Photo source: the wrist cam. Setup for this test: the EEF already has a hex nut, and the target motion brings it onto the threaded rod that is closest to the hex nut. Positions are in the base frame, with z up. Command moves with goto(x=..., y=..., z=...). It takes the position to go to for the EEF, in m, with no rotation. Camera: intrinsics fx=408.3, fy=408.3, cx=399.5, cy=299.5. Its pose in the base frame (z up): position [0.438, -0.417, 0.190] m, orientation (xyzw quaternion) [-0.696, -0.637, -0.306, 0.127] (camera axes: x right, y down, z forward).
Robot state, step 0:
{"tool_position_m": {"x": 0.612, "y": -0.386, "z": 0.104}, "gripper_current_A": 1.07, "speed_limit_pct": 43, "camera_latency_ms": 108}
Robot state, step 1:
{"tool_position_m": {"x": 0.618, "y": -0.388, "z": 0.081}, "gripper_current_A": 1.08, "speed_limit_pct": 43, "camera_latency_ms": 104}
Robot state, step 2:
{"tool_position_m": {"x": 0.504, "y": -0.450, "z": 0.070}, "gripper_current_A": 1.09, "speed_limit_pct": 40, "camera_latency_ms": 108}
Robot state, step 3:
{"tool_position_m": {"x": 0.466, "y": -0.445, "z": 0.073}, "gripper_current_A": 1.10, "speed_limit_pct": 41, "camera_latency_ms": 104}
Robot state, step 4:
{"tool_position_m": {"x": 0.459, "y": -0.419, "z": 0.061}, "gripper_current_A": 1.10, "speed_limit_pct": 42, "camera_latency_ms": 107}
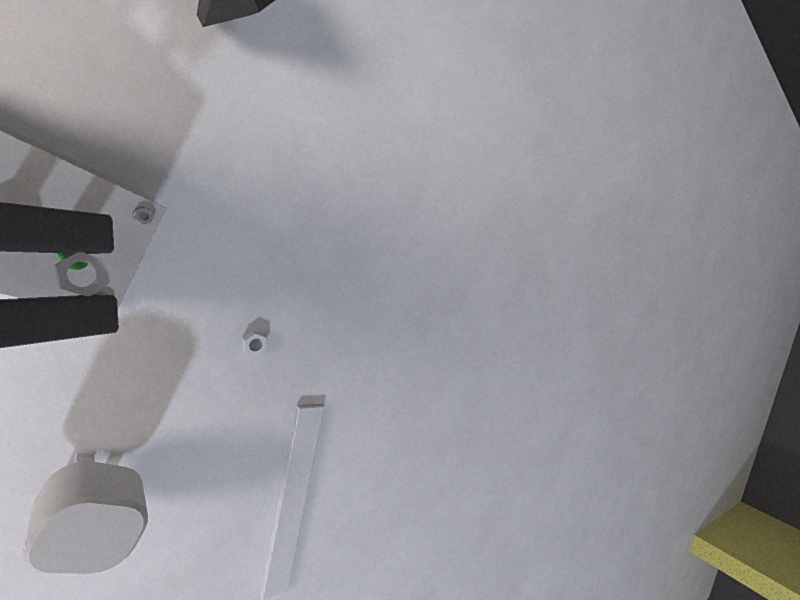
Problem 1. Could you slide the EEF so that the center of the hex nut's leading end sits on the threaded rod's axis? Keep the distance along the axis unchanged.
goto(x=0.457, y=-0.418, z=0.061)
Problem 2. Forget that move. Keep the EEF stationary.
goto(x=0.459, y=-0.419, z=0.061)
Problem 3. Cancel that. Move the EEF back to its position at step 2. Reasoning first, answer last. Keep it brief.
Now at {"x": 0.459, "y": -0.419, "z": 0.061}
Move by {"x": 0.045, "y": -0.031, "z": 0.009}
x: 0.459 + 0.045 = 0.504
y: -0.419 - 0.031 = -0.450
z: 0.061 + 0.009 = 0.070
Final answer: goto(x=0.504, y=-0.450, z=0.070)
